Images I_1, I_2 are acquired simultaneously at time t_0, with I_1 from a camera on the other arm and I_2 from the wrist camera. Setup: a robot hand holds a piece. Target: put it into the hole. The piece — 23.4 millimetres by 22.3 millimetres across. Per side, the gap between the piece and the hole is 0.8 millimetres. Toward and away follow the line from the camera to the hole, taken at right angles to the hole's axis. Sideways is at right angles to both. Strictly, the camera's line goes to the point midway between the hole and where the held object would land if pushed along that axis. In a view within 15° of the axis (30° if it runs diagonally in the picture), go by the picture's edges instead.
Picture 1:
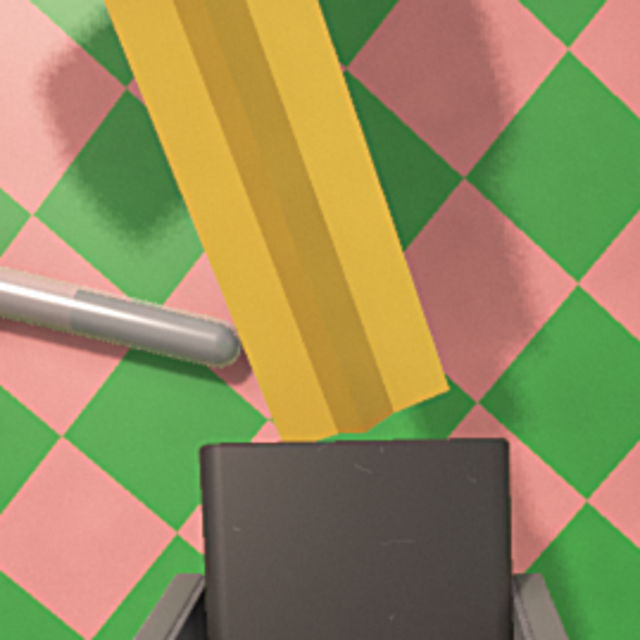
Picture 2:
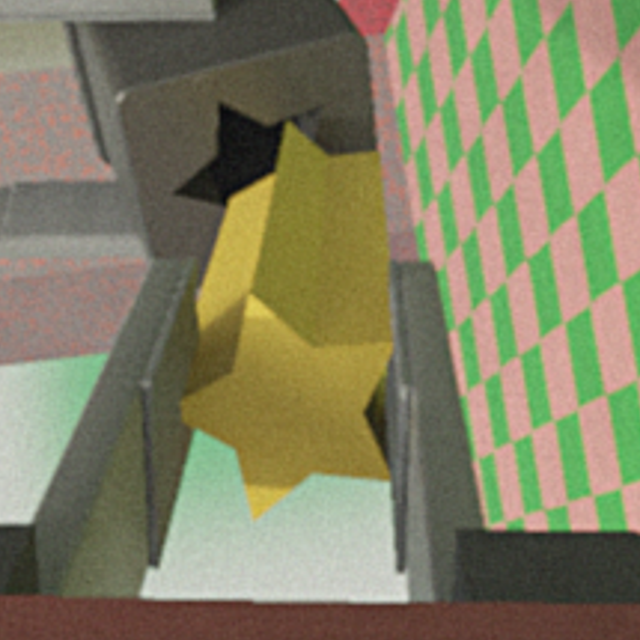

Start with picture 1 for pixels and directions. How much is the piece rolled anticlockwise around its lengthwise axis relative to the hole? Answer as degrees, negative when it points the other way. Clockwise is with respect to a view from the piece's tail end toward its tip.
-9
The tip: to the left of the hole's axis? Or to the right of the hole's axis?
Right
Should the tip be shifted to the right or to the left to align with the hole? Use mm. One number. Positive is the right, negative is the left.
-3
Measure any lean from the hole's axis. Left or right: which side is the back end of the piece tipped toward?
Left
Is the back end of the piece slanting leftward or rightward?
It slants leftward.
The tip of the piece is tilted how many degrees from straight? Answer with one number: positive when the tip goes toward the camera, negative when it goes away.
-17°
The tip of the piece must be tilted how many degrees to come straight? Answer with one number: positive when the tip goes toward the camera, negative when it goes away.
+17°
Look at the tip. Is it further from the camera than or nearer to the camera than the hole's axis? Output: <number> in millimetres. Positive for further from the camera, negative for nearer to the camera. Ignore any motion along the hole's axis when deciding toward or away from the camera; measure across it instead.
7
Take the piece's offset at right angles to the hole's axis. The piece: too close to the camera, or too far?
Too far
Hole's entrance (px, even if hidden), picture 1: (347, 457)
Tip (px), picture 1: (367, 415)
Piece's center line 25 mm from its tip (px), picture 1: (298, 229)
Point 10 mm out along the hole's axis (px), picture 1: (345, 379)
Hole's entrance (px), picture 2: (259, 171)
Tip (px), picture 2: (313, 199)
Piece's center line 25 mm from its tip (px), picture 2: (308, 242)
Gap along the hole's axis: 6 mm
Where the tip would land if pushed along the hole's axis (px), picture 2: (301, 179)
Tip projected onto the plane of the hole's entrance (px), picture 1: (368, 461)
